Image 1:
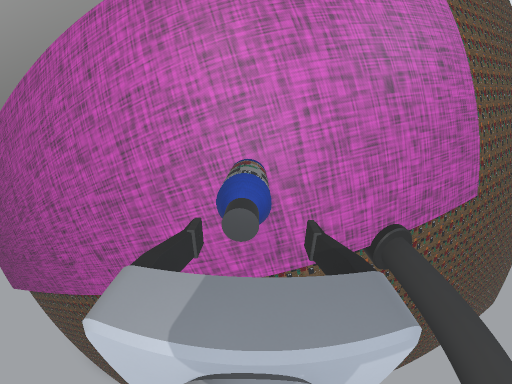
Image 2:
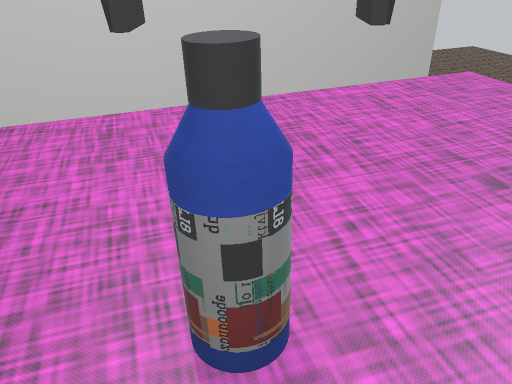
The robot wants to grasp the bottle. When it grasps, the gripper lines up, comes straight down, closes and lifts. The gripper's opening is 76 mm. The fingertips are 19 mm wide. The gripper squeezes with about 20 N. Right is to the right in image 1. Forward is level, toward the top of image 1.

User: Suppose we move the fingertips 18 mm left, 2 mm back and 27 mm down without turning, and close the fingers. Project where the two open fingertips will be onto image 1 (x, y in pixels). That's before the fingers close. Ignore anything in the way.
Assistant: (190, 217) and (277, 220)

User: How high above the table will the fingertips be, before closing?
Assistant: 126 mm

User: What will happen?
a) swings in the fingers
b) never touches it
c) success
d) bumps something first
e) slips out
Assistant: c
